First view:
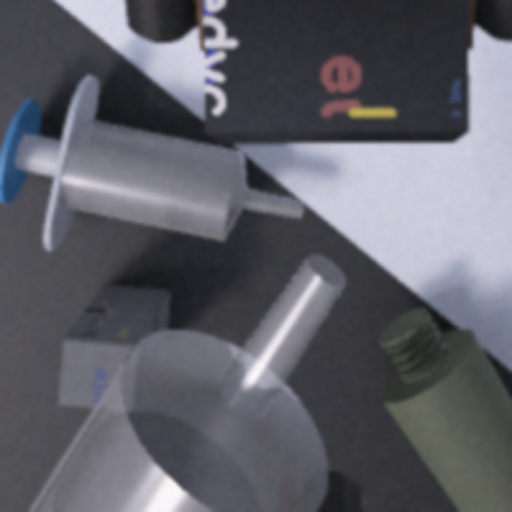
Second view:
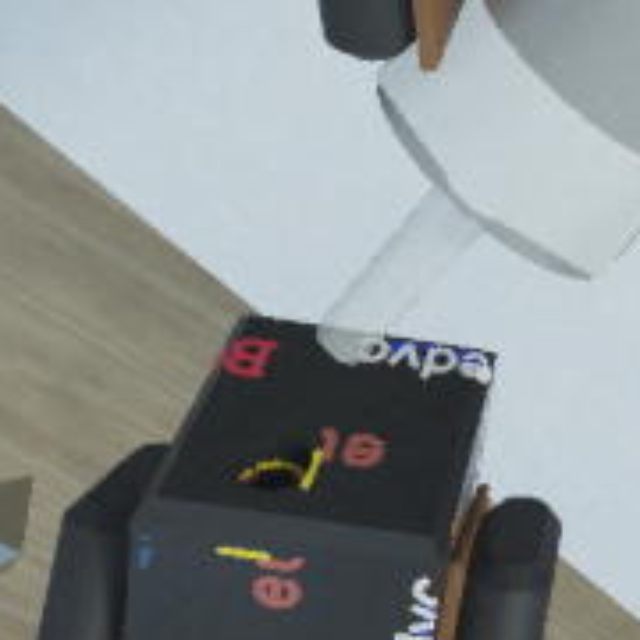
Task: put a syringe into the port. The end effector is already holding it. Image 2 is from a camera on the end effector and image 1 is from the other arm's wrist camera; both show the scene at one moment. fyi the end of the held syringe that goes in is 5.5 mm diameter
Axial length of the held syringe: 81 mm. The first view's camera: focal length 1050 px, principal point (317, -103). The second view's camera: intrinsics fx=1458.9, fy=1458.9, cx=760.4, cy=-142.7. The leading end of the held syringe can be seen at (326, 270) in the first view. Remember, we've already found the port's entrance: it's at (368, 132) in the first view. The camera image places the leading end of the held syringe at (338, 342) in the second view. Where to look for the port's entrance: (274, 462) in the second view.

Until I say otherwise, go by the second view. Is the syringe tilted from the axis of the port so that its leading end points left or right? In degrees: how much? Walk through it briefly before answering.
Leading end at (338, 342)
30 mm back along its center line: (591, 63)
If it were straight, that would be at (373, 2)
The difference has a component of 227.5 px right
At about 13.67 px/mm, that's 227.5 / 13.67 = 16.6 mm
Its tail end leans asin(16.6 / 30) = 34° that way, so its leading end points left
=> left, 34°
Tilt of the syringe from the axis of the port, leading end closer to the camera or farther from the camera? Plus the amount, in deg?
closer, 4°
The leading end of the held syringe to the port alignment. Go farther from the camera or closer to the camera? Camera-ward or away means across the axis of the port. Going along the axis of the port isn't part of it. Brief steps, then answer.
The second view: leading end at (338, 342), port at (274, 462)
The first view: leading end at (326, 270), port at (368, 132)
Let g be the gap along the axis, d the offset away from the second view's camera, and s the offset to the right in the second view
s ≈ 4.0 mm
In the second view it looks 8.6 mm out along the axis: 0.72 g + 0.69 d - 0.01 s = 8.6
In the first view it looks 13.0 mm out along the axis: 0.98 g - 0.19 d - 0.04 s = 13.0
Solving: g = 13.2 mm, d = -1.2 mm
=> farther
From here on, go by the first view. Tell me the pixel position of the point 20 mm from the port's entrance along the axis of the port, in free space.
(370, 340)
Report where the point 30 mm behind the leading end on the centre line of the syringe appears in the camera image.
(173, 499)
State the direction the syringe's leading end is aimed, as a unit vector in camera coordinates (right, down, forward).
[0.52, -0.84, -0.17]
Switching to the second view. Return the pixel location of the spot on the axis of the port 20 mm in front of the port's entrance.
(292, 259)
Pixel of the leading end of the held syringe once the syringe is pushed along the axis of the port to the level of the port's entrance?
(325, 472)
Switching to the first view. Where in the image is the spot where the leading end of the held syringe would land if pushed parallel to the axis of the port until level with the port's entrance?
(325, 133)
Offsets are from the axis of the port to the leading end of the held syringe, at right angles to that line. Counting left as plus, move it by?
-4.2 mm
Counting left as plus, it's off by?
4.2 mm
